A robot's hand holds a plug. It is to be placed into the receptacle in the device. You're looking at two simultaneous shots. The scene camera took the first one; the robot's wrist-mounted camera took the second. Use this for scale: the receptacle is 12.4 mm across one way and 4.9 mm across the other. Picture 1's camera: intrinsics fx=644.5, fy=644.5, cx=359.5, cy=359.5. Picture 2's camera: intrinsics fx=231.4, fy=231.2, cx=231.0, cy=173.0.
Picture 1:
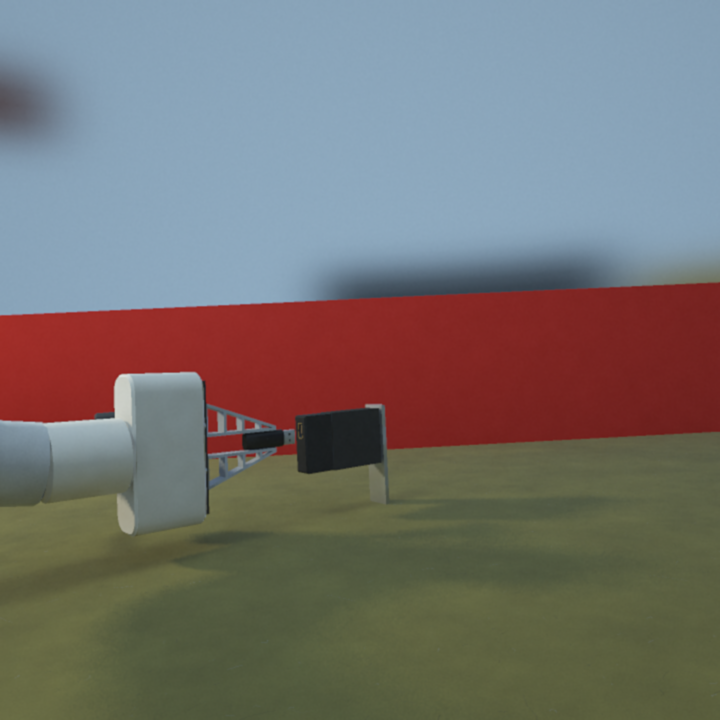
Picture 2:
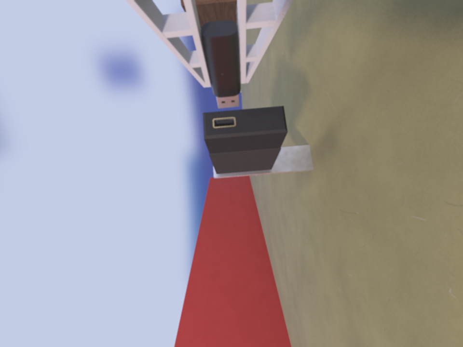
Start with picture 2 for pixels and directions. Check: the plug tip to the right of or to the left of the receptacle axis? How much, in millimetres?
Right, 3.8 mm
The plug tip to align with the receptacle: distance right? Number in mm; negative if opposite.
-3.8
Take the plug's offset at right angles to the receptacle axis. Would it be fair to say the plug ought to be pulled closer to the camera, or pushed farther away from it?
pulled
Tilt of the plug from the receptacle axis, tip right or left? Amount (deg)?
Right, 1°
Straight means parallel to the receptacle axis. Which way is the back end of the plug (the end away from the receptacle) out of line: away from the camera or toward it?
Away from the camera
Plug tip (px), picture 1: (293, 436)
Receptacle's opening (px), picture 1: (300, 430)
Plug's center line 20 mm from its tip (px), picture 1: (273, 438)
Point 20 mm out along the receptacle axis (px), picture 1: (280, 433)
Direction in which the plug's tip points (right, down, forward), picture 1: [0.77, -0.01, 0.64]
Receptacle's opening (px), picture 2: (224, 122)
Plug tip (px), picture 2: (228, 104)
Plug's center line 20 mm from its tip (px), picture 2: (225, 80)
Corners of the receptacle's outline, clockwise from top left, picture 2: (213, 119), (234, 117), (234, 125), (214, 127)
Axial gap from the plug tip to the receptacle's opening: 10.3 mm
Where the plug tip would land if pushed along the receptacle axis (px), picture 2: (229, 113)
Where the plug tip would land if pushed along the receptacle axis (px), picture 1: (303, 435)
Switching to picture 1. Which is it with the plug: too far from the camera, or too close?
Too close to the camera, 5.3 mm.
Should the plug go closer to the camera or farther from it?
Farther
